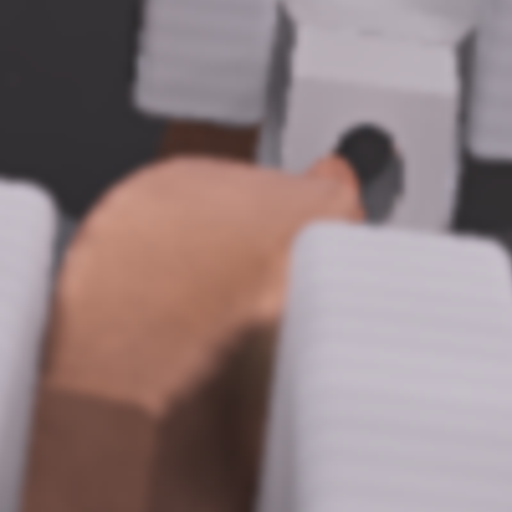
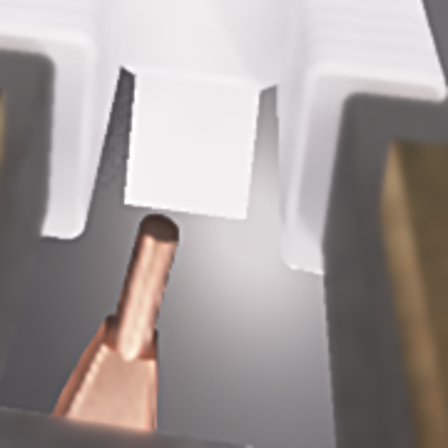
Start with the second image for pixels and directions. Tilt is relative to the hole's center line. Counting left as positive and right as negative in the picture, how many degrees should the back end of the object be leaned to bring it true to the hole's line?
-9.5°

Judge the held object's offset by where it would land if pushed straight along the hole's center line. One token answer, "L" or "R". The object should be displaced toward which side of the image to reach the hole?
R

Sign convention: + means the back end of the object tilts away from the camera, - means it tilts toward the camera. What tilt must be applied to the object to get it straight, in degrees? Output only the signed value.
+6.9
